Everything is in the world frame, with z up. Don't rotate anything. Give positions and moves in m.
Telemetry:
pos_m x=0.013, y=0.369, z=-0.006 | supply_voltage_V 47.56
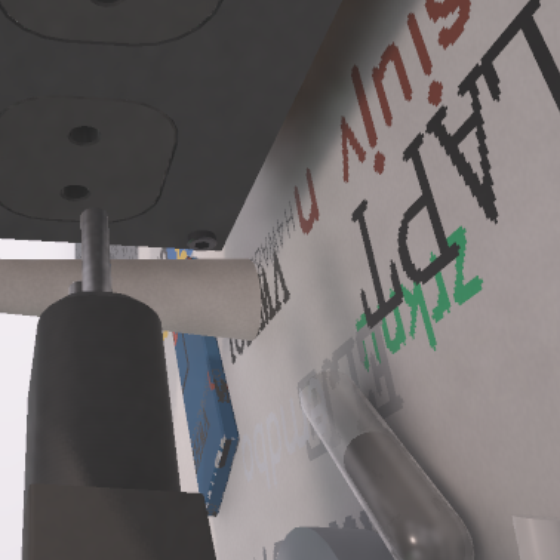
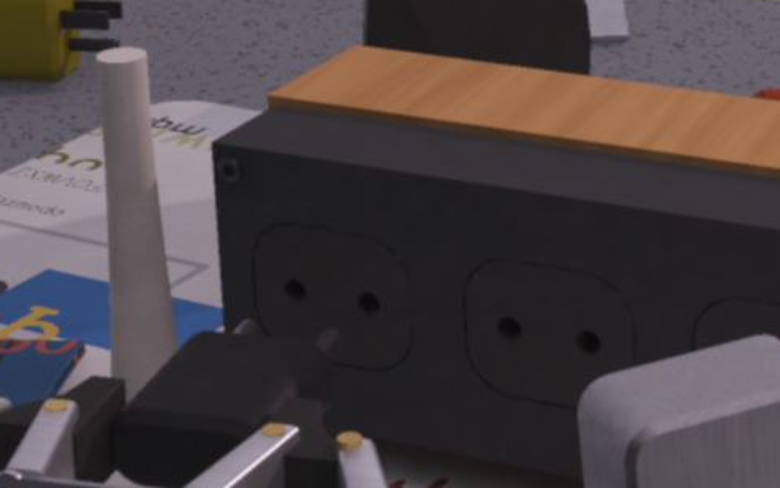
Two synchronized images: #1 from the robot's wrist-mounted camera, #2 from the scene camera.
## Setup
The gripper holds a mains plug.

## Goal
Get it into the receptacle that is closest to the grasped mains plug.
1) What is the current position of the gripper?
x=0.013, y=0.369, z=-0.006
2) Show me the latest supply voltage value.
47.56 V
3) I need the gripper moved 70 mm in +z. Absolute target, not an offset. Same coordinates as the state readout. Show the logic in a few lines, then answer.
Now at x=0.013, y=0.369, z=-0.006
Move by x=0.000, y=0.000, z=0.070
x: 0.013 + 0.000 = 0.013
y: 0.369 + 0.000 = 0.369
z: -0.006 + 0.070 = 0.064
Answer: x=0.013, y=0.369, z=0.064
